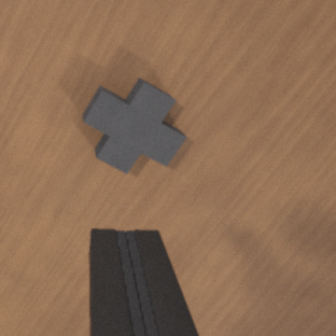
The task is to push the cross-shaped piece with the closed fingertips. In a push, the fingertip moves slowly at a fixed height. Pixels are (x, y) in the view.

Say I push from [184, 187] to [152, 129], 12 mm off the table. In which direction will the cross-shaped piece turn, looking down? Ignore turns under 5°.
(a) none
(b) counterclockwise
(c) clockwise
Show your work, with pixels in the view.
In the view, it goes mostly up.
The center of mass is at [133, 126].
The push's line passes right of the center of mass.
Pushing up, right of the center of mass, turns it counterclockwise.
Answer: b
